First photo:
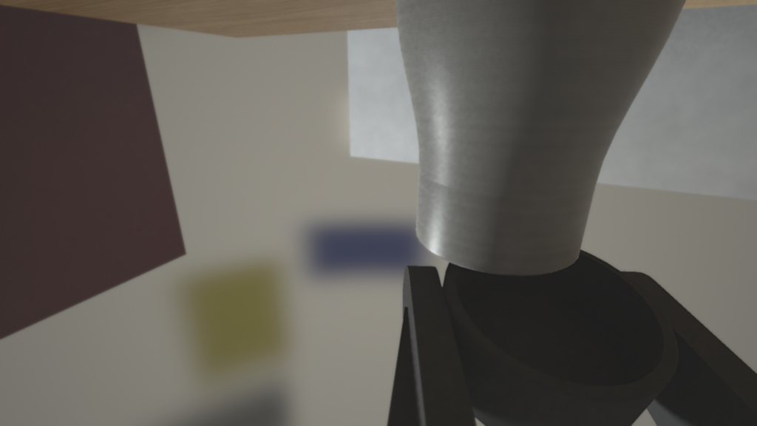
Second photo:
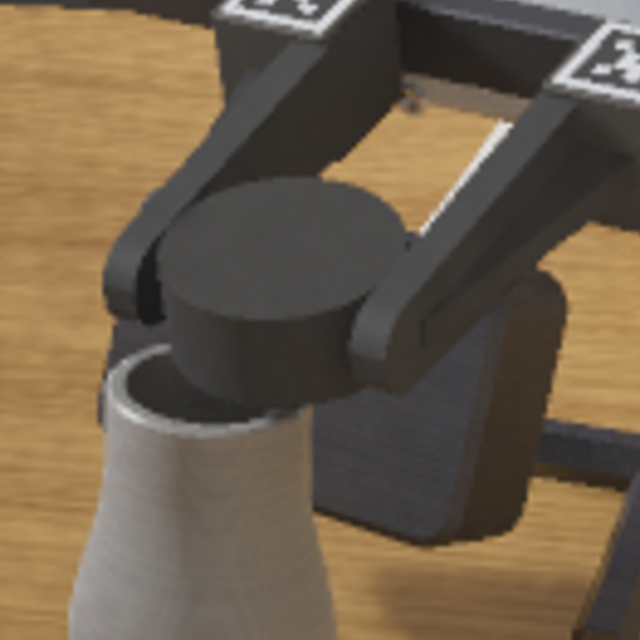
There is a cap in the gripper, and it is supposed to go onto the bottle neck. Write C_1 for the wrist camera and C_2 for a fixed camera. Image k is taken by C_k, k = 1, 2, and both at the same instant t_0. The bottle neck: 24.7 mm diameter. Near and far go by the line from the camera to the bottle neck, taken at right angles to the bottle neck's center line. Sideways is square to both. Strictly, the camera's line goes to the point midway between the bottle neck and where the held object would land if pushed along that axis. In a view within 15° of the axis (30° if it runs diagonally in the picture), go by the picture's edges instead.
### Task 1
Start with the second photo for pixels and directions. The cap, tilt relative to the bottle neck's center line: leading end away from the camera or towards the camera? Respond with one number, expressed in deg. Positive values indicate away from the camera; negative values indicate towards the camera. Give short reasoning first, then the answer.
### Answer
Leading end at x=292, y=335
10 mm back along its center line: x=283, y=266
If it were straight, that would be at x=295, y=259
The difference has a component of 5.8 px towards the camera
At about 3.61 px/mm, that's 5.8 / 3.61 = 1.6 mm
Its rear end leans asin(1.6 / 10) = 9° that way, so its leading end points away from the camera
Final answer: 9
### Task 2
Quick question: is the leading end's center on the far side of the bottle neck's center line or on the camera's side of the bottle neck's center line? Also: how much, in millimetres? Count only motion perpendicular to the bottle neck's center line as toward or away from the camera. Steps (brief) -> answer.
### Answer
Leading end at x=292, y=335, bottle neck at x=208, y=385
Gap along the axis ≈ 4.4 mm
Pushed straight on, it lands at x=291, y=367
Its miss has a component of 21.3 px away from the camera
Scale that way ≈ 3.81 px/mm
Offset = 21.3 / 3.81 = 5.6 mm
Final answer: 5.6 mm to the far side
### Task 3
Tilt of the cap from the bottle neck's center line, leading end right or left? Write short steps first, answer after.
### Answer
Leading end at x=292, y=335
10 mm back along its center line: x=283, y=266
If it were straight, that would be at x=295, y=259
The difference has a component of 11.3 px left
At about 8.45 px/mm, that's 11.3 / 8.45 = 1.3 mm
Its rear end leans asin(1.3 / 10) = 7° that way, so its leading end points right
Final answer: right
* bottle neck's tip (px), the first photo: x=492, y=237
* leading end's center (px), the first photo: x=550, y=295
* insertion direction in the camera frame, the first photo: [0.01, -0.93, -0.36]
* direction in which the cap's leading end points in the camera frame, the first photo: [0.04, -0.84, -0.54]
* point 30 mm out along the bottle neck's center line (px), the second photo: x=215, y=154
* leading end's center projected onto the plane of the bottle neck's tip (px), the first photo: x=556, y=268
